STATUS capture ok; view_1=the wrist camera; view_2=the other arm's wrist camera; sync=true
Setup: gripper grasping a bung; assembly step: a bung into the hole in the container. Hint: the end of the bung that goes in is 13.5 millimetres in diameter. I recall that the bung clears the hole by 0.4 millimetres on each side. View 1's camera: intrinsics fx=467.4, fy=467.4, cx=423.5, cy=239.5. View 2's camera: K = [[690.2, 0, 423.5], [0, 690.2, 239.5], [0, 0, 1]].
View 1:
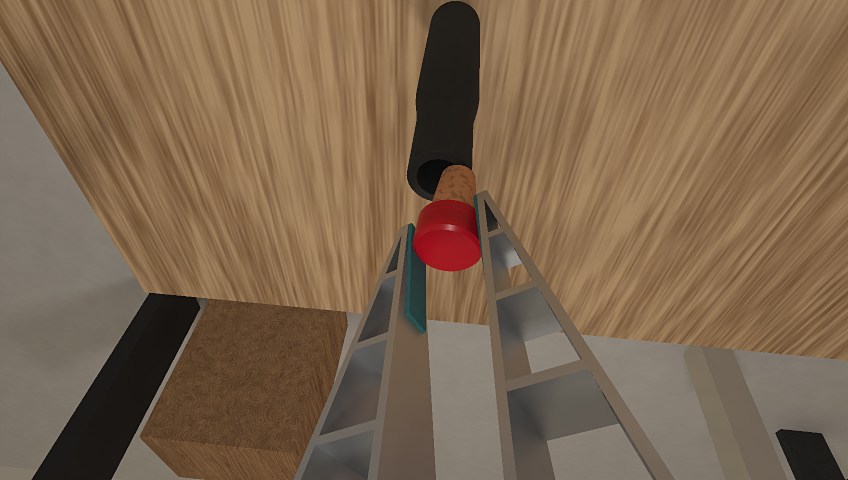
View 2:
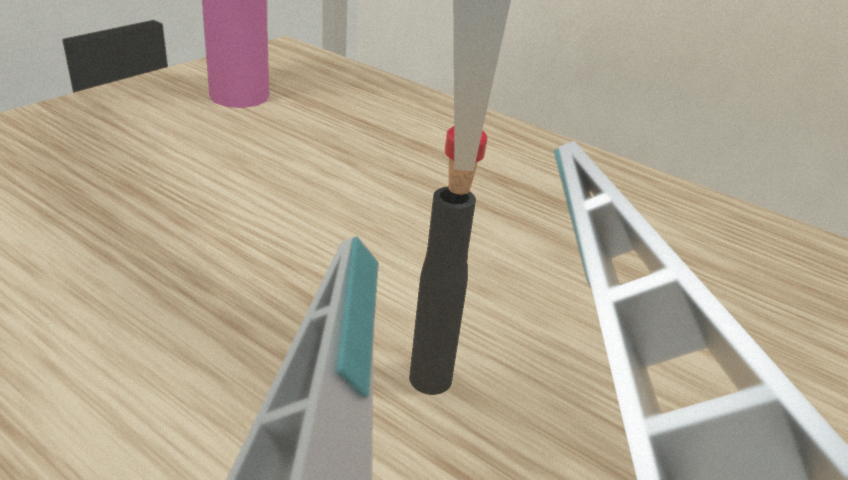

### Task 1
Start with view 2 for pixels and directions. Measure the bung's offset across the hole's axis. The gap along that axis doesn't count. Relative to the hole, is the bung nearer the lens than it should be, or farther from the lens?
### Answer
Farther
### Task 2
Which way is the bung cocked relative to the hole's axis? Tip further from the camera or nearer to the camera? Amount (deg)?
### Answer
Further, 5°
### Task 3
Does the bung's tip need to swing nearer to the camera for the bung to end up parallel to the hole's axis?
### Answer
Yes
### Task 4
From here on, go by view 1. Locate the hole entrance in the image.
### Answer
x=439, y=178
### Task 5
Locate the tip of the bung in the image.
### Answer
x=458, y=178
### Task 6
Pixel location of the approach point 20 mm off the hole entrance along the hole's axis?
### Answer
x=434, y=221
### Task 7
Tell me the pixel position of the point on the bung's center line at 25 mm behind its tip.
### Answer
x=448, y=238
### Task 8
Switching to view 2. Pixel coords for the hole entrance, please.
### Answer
x=454, y=196
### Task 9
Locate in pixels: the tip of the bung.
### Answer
x=459, y=187
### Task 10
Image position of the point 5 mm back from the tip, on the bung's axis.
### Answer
x=460, y=179
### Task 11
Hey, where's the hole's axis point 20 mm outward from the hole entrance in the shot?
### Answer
x=459, y=158
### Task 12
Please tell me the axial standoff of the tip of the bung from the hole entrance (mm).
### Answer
2 mm
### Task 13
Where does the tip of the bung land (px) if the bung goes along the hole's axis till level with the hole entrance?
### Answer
x=458, y=190
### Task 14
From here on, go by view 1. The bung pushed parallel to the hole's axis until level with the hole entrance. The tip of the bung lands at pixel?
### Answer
x=458, y=175
